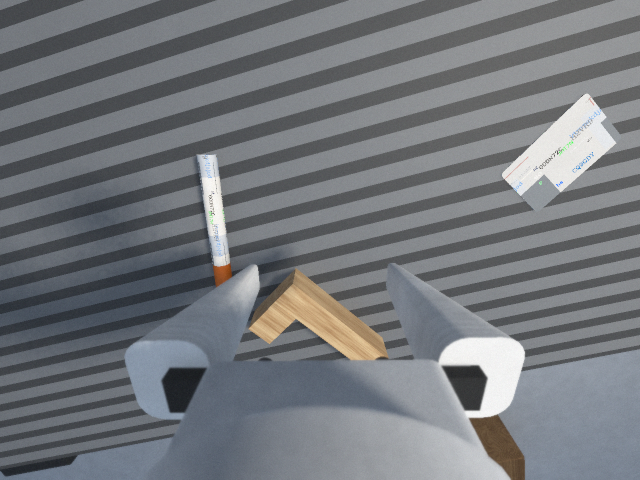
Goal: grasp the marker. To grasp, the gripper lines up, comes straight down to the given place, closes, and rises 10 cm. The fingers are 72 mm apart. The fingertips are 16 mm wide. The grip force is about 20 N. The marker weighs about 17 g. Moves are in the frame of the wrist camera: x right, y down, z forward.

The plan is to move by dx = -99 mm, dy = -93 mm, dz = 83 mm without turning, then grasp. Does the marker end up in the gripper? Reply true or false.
true

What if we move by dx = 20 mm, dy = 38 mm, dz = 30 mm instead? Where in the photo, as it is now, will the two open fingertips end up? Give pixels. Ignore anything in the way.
(298, 327) and (406, 326)

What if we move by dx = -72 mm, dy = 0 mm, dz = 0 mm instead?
(131, 277) and (259, 275)

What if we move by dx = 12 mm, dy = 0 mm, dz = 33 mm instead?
(286, 270) and (392, 269)

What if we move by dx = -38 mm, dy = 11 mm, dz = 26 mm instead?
(209, 289) and (319, 287)

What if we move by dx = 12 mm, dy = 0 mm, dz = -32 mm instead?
(269, 286) and (429, 284)

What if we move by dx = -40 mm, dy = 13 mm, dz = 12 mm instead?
(196, 295) and (315, 294)

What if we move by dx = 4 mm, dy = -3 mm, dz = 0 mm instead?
(266, 270) and (394, 269)

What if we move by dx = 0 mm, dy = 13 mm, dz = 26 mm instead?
(267, 291) and (377, 290)
